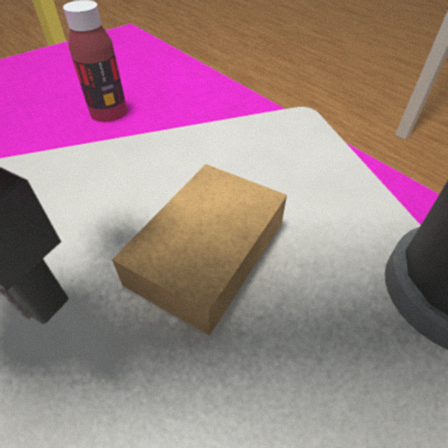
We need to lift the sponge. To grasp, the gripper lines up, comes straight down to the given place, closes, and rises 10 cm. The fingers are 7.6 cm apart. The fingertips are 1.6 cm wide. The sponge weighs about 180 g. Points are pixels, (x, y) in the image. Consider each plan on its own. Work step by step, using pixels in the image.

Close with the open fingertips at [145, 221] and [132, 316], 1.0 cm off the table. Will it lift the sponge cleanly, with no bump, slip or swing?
Way in: clear.
The fingers overlap it by 2.0 cm from their tips.
They meet a corner or a slope.
That's too steep for friction to hold.
Answer: No

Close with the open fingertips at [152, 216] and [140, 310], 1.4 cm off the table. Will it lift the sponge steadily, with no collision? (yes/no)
Way in: clear.
The fingers overlap it by 1.5 cm from their tips.
They meet a corner or a slope.
That's too steep for friction to hold.
Answer: no

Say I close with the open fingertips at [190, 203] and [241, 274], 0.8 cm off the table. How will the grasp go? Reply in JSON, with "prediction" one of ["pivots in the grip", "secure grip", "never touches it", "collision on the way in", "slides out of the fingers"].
Way in: a finger hits the sponge at [186, 183].
Answer: {"prediction": "collision on the way in"}

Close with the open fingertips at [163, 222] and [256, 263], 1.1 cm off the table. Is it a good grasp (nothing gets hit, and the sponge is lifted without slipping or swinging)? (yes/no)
Way in: clear.
The fingers overlap it by 1.9 cm from their tips.
Width at the pads: 6.9 cm
Once gripped, the pads press on it head-on.
Weight: about 180 g
Center of mass: [207, 238], 0.1 cm horizontally from the middle of where it's gripped
The pads can hold that.
Answer: yes

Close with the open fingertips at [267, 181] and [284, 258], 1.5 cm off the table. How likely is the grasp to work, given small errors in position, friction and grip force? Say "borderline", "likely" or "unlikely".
Way in: clear.
The fingers overlap it by 1.4 cm from their tips.
They meet a corner or a slope.
That's too steep for friction to hold.
Answer: unlikely
